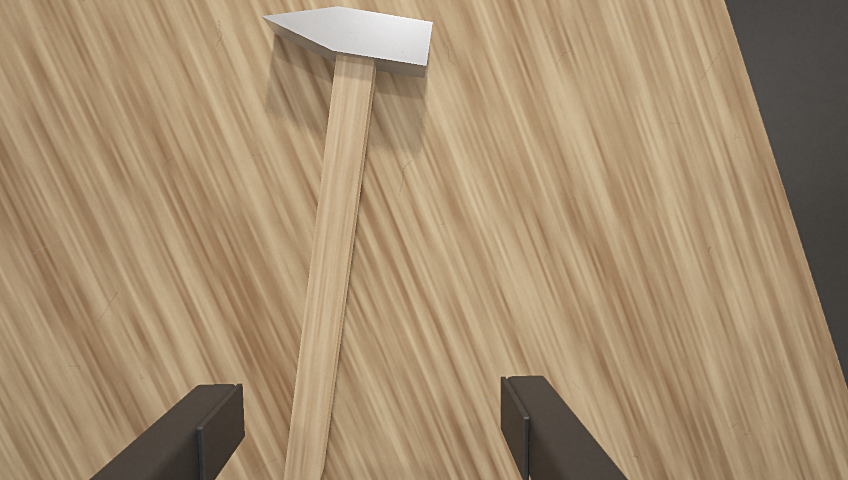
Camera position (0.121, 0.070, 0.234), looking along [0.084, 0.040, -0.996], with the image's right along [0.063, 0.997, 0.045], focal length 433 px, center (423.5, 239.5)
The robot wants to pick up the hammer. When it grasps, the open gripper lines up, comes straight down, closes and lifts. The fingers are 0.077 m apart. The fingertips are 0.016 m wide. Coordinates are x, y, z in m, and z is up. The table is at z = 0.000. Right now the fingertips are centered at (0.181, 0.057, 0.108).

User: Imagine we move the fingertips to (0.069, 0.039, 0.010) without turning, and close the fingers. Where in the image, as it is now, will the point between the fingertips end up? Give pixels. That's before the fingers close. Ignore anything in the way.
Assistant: (334, 104)

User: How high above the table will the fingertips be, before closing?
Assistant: 0.010 m

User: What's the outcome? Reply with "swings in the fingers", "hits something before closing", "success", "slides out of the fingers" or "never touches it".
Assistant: success

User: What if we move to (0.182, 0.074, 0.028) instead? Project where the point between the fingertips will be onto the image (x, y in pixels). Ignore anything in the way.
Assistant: (420, 328)

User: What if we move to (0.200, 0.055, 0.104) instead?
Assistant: (372, 458)
